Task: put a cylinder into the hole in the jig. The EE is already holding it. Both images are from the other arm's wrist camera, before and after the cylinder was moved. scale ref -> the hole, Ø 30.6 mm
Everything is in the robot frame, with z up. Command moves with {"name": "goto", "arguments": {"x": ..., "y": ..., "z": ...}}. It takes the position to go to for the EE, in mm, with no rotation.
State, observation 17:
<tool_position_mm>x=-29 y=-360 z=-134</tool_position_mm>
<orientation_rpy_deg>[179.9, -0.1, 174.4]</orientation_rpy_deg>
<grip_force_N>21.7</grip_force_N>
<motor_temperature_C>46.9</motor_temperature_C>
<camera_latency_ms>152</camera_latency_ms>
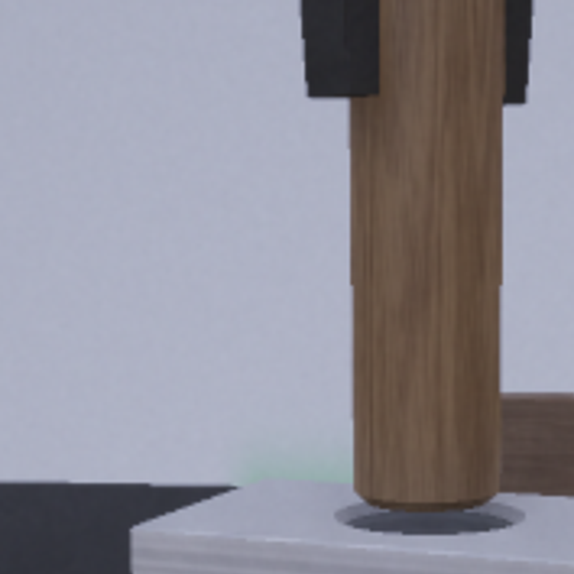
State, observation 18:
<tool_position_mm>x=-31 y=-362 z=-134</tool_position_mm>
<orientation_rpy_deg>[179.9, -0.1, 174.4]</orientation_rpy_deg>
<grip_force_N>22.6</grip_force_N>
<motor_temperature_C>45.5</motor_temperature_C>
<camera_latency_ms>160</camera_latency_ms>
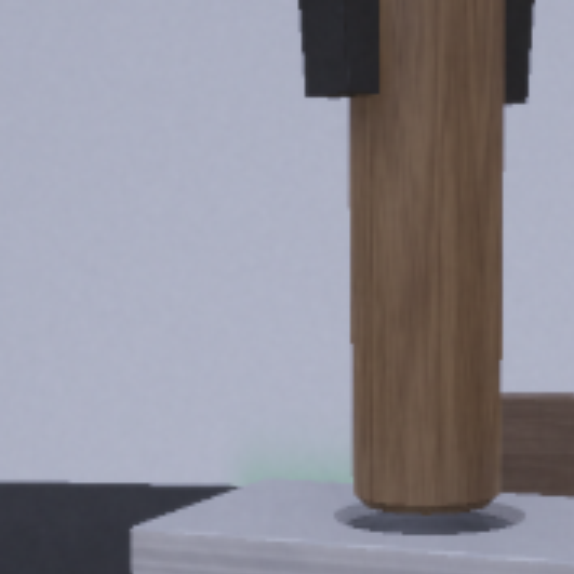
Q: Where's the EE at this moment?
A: x=-31 y=-362 z=-134
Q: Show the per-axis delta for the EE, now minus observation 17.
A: x=-2 y=-2 z=0
